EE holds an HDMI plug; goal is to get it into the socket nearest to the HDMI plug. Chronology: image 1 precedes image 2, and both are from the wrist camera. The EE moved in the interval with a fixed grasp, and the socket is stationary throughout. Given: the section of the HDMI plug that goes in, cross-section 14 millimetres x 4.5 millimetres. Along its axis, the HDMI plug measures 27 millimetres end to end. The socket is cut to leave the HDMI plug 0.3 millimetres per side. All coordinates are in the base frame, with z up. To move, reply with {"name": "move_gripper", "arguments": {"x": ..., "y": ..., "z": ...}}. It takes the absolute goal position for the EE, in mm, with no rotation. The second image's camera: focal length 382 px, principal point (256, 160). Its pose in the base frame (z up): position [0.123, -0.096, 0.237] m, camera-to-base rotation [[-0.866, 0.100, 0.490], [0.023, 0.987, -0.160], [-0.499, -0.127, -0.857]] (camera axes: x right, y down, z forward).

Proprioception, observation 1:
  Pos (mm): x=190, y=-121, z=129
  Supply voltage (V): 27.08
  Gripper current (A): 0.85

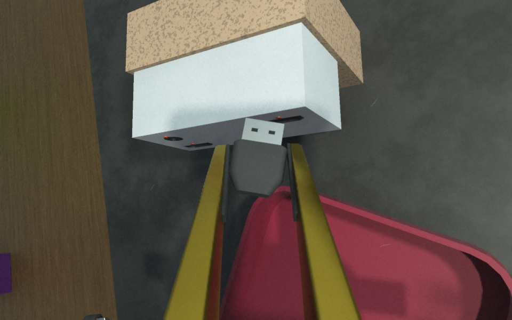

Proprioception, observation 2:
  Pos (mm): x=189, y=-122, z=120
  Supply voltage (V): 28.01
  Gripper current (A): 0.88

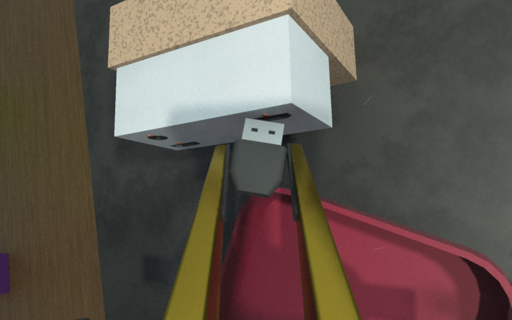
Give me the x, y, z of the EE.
x=189, y=-122, z=120
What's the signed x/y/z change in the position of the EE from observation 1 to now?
x=-1, y=-1, z=-9
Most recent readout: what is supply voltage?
28.01 V
